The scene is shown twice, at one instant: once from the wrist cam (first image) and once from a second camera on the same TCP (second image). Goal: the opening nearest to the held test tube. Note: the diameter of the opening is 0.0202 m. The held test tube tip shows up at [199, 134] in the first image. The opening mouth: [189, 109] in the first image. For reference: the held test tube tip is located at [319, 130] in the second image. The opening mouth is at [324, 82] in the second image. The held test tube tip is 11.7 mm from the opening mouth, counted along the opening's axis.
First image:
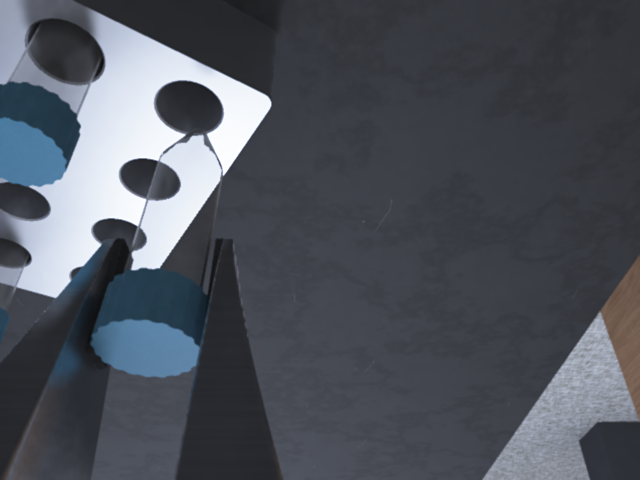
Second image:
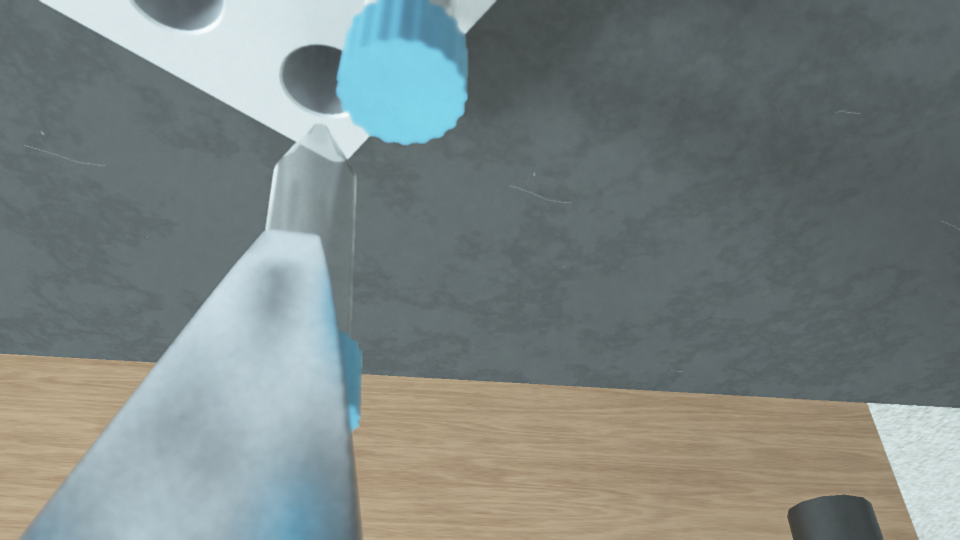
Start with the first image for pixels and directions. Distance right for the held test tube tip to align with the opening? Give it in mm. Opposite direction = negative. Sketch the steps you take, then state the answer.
Tip at [199, 134], opening at [189, 109]
Gap along the axis ≈ 11.7 mm
Pushed straight in, it lands at [204, 108]
Its miss has a component of 14.8 px right
Scale that way ≈ 3.36 px/mm
Offset = 14.8 / 3.36 = 4.4 mm
Final answer: -4.4
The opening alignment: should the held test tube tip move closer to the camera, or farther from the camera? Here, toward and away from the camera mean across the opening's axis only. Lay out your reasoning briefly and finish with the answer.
The first image: tip at [199, 134], opening at [189, 109]
The second image: tip at [319, 130], opening at [324, 82]
Let g be the gap along the axis, d the offset away from the first image's camera, and s the offset to the right in the first image
s ≈ 4.4 mm
In the first image it looks 6.2 mm out along the axis: 0.65 g + 0.76 d - 0.01 s = 6.2
In the second image it looks 1.2 mm across the axis (right is positive): -0.99 d - 0.13 s = 1.2
Solving: g = 11.7 mm, d = -1.8 mm
Final answer: farther
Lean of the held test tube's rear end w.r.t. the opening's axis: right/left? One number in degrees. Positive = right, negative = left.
-2
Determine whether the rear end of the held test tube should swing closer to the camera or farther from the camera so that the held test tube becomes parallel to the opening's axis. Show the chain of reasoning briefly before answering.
Tip at [199, 134]
50 mm back along its center line: [168, 263]
If it were straight, that would be at [171, 273]
The difference has a component of 9.0 px closer to the camera
At about 2.38 px/mm, that's 9.0 / 2.38 = 3.8 mm
Its rear end leans asin(3.8 / 50) = 4° that way, so its tip points farther from the camera
Final answer: farther
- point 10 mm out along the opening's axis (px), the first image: [184, 130]
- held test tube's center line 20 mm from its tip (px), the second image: [314, 192]
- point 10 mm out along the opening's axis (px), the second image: [319, 109]
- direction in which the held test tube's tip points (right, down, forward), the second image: [-0.08, -0.79, 0.61]
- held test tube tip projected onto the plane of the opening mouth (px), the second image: [326, 98]
